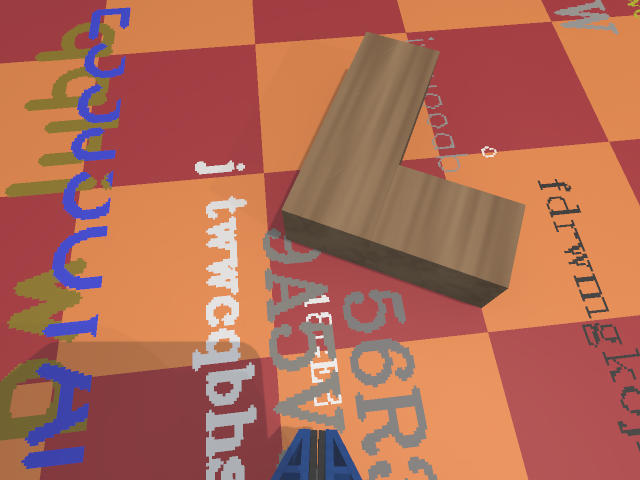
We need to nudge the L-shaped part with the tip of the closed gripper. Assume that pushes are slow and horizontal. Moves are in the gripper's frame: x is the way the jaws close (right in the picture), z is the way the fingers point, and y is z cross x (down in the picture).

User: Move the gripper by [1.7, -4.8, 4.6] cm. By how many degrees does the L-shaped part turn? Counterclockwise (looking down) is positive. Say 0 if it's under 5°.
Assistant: 0

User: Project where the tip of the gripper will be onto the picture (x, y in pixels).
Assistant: [382, 198]

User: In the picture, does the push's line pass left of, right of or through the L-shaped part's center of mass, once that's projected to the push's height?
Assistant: Through it
